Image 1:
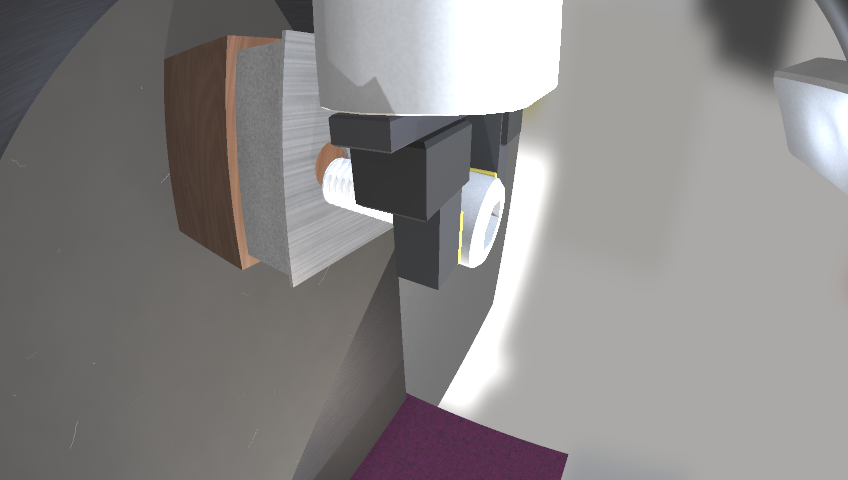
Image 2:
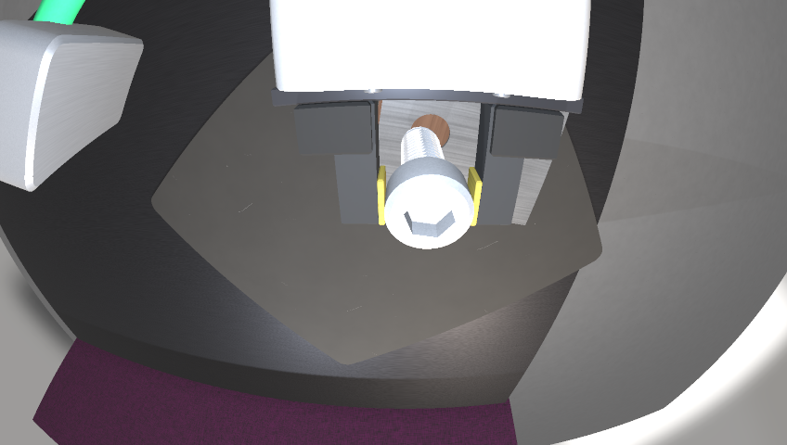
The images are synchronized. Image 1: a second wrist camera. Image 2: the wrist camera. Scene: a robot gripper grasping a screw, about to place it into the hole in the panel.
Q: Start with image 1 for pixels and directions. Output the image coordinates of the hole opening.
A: (332, 165)
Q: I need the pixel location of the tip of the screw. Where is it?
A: (336, 180)
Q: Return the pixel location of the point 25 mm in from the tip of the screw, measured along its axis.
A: (387, 194)
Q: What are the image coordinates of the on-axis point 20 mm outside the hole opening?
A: (370, 172)
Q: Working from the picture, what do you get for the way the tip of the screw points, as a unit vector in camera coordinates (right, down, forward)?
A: [-0.89, -0.30, 0.36]
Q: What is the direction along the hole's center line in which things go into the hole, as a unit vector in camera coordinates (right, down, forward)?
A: [-0.89, -0.27, 0.38]
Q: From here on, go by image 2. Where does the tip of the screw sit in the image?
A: (420, 143)
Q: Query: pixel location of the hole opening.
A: (430, 133)
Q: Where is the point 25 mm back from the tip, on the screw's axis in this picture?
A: (423, 164)
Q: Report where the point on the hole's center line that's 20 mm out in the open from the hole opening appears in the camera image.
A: (433, 146)
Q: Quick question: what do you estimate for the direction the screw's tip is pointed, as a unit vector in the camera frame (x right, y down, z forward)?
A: [0.02, -0.59, 0.80]
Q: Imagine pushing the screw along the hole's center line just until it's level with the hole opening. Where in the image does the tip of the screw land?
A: (419, 139)
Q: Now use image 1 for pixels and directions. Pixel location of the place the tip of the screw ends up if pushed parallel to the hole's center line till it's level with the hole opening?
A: (324, 178)
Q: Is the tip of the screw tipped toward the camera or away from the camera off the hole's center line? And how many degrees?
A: 1° toward
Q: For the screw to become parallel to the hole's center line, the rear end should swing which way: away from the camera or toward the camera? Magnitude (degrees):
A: 1° toward
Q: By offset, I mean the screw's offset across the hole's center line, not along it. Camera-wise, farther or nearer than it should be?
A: Nearer
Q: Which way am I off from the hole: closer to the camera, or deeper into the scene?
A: Closer to the camera.
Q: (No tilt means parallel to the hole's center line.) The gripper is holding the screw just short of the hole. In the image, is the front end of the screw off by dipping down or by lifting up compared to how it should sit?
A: up
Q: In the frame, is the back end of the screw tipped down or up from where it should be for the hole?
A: down
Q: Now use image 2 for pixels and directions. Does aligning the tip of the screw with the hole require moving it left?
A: no
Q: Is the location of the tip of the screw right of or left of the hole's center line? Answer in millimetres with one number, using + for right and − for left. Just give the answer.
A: -6
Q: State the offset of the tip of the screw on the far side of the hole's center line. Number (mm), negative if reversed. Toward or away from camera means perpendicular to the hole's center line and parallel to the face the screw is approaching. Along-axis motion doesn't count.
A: 2
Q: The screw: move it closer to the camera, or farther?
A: Closer
